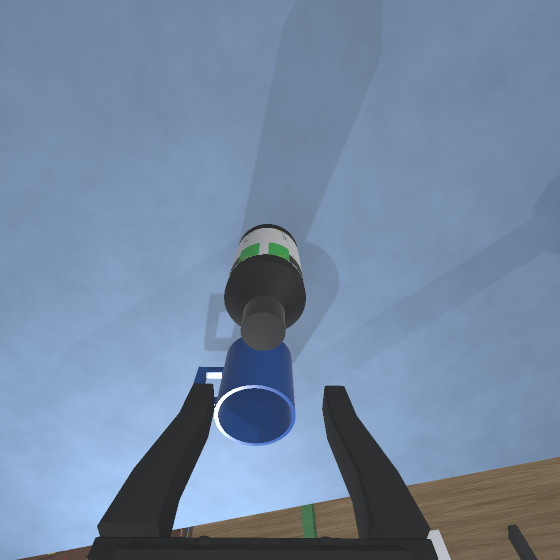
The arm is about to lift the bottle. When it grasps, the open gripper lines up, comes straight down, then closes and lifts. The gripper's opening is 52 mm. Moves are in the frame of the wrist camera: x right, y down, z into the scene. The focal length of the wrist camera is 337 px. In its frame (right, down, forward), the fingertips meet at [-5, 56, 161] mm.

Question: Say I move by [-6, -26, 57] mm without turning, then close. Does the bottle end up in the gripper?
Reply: Yes

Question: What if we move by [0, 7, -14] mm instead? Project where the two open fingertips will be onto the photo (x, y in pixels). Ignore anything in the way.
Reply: [208, 423] and [327, 425]

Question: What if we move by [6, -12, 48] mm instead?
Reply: [239, 349] and [323, 351]
